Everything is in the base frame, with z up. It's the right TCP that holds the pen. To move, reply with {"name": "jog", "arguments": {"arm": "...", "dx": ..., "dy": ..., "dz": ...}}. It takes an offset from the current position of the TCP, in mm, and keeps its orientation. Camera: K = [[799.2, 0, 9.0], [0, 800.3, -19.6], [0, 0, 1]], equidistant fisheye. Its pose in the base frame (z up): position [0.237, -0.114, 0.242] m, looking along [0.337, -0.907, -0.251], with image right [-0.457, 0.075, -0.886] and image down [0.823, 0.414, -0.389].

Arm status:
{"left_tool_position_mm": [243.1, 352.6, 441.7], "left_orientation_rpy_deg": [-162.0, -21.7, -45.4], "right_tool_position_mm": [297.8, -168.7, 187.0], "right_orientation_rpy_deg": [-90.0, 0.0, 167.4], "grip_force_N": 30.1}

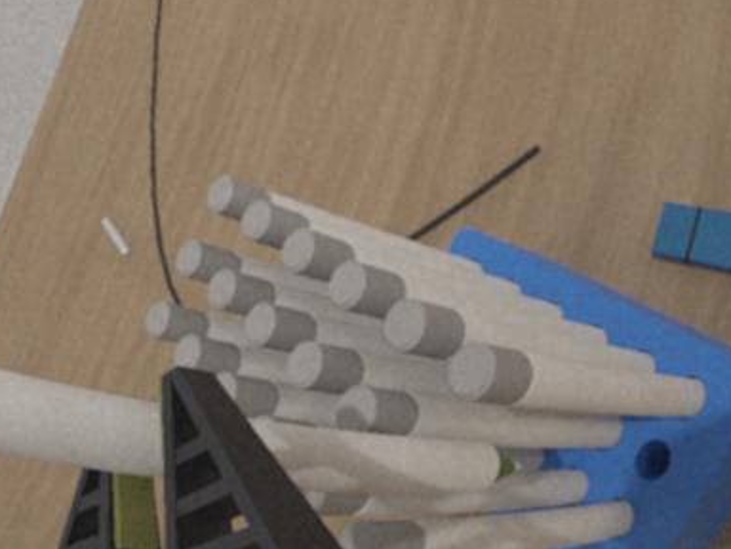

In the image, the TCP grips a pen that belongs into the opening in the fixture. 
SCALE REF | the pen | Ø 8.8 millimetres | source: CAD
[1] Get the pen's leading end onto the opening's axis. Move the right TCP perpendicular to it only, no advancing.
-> {"name": "jog", "arguments": {"arm": "right", "dx": -1.4, "dy": 0.8, "dz": 0.0}}
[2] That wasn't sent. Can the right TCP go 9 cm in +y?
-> {"name": "jog", "arguments": {"arm": "right", "dx": 0.0, "dy": 90.0, "dz": 0.0}}
